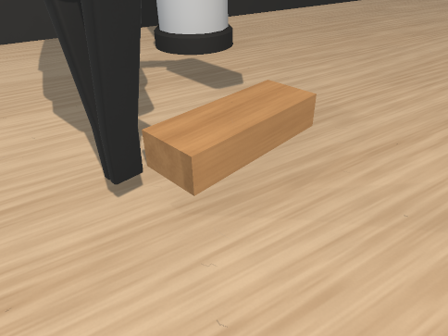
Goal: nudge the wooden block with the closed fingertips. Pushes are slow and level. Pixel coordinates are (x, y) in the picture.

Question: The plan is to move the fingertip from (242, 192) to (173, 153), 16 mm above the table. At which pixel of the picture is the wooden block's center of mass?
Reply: (237, 127)

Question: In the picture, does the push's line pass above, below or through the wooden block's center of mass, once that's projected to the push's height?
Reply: Below it

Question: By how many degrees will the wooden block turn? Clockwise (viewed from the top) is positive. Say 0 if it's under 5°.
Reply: 17
